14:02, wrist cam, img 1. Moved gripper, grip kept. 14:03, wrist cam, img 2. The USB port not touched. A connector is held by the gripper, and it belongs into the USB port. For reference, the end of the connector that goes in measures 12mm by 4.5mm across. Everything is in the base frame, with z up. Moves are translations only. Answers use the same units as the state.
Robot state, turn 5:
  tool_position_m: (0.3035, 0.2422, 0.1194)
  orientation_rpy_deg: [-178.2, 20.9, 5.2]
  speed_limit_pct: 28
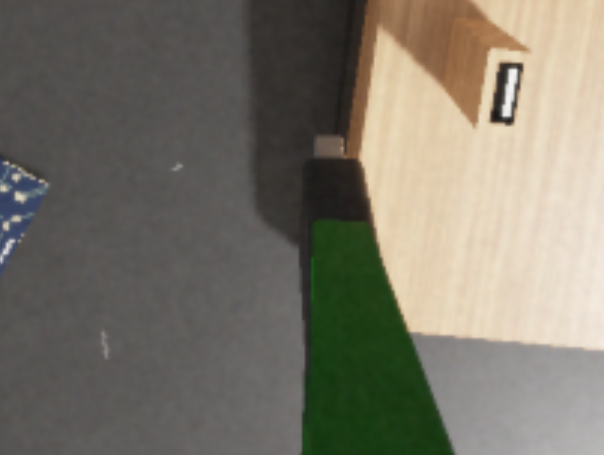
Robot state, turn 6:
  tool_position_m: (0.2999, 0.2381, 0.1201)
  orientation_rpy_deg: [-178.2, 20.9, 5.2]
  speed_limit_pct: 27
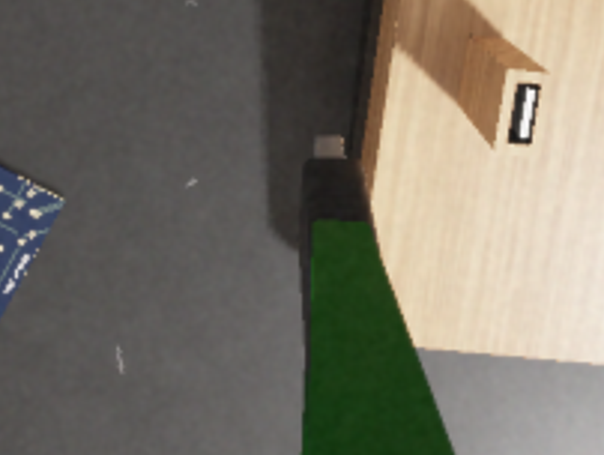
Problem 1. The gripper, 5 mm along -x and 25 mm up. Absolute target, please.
(0.2949, 0.2381, 0.1451)
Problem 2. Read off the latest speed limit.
27%
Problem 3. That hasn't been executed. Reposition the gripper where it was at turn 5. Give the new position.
(0.3035, 0.2422, 0.1194)
